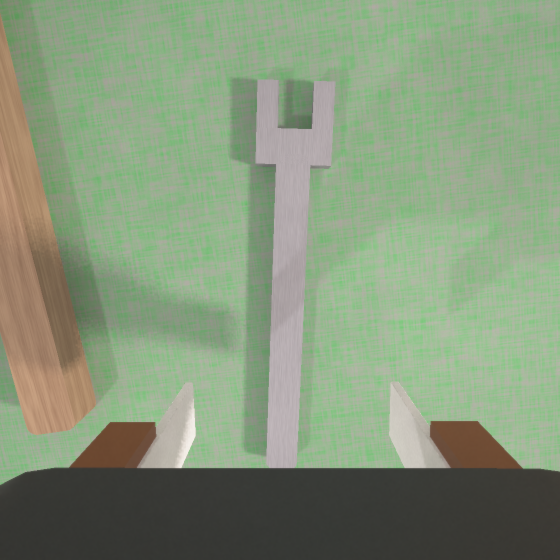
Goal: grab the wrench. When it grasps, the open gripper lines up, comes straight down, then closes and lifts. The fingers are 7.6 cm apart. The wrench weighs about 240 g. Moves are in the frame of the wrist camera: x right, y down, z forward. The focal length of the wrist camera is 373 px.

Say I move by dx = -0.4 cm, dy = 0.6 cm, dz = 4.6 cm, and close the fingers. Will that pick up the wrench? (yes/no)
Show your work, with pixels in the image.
Open fingertips: (207, 389) and (355, 388)
Their height above the table: 0.3 cm
Way in: clear.
The fingers overlap it by 0.6 cm from their tips.
Width at the pads: 1.6 cm
Once gripped, the pads press on it head-on.
Weight: about 240 g
Center of mass: (288, 270), 6.1 cm horizontally from the middle of where it's gripped
The pads can hold that.
Answer: yes

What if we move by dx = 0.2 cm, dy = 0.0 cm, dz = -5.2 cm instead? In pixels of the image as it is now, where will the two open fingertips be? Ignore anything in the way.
(155, 479) and (458, 480)

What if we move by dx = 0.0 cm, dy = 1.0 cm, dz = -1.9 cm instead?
(182, 456) and (405, 457)

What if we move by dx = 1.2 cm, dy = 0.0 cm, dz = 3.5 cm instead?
(234, 384) and (392, 383)

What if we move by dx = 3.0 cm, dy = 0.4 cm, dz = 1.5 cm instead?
(271, 405) and (448, 404)

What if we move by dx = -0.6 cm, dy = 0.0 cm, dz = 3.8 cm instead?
(200, 382) and (355, 381)

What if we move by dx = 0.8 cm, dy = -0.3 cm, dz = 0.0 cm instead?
(215, 401) and (410, 401)
